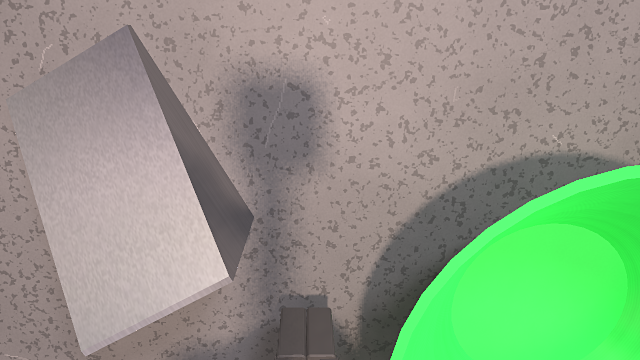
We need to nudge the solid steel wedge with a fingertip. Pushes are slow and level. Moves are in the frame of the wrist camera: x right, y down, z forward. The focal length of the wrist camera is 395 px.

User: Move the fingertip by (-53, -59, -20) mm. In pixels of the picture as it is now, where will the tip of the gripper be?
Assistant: (150, 181)

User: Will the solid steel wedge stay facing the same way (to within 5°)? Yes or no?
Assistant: No
